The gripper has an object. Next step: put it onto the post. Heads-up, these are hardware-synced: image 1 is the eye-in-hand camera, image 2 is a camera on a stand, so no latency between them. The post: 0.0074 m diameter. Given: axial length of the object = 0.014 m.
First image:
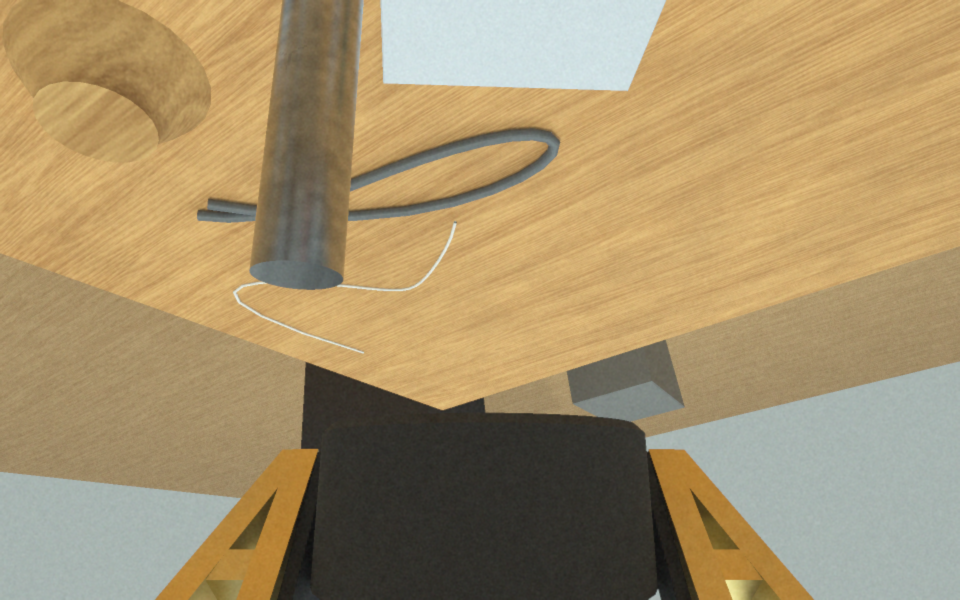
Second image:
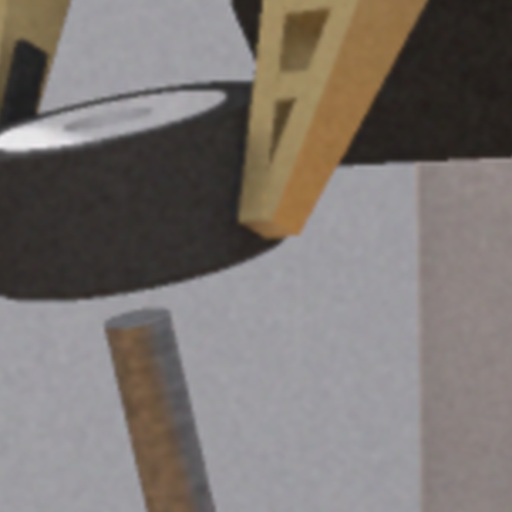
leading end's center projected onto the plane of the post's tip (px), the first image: (483, 321)
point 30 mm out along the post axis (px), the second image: (75, 50)
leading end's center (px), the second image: (138, 257)
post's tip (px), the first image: (297, 276)
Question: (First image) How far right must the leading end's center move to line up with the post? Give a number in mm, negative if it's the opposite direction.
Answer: -17
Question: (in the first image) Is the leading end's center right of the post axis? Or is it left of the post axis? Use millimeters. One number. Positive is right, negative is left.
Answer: 17
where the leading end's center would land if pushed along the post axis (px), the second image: (163, 366)
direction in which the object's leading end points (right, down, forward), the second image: [0.22, 0.97, 0.03]
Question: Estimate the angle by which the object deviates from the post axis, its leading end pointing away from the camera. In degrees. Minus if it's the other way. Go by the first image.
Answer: 0
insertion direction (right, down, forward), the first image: [0.00, -0.96, 0.28]
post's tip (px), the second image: (136, 318)
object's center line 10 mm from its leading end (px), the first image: (483, 533)
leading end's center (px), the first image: (483, 427)
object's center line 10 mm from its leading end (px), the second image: (116, 158)
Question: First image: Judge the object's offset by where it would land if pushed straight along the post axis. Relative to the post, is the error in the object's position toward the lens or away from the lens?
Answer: Away from the lens
